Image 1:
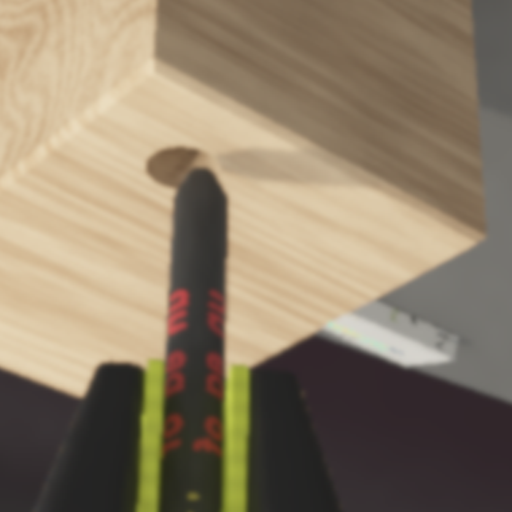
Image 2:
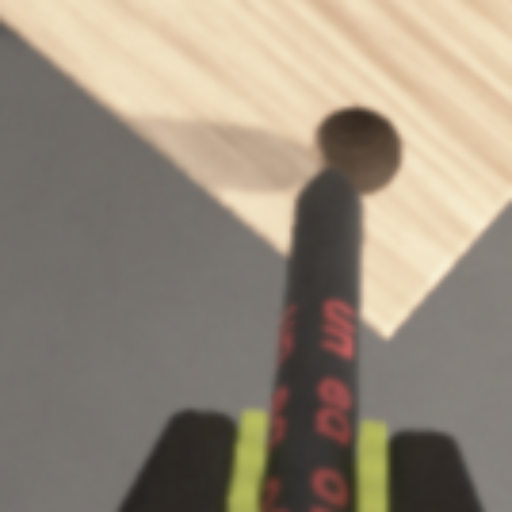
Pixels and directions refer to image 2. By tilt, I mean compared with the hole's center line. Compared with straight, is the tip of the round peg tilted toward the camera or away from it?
The tip is tilted 10° toward the camera.

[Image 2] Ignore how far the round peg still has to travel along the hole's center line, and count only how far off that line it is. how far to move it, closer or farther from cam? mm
closer, 1.7 mm

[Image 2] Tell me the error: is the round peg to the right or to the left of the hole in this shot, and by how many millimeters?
To the left, 1.7 millimeters

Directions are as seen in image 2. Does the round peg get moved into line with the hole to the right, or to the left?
right

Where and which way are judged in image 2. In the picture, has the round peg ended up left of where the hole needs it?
Yes
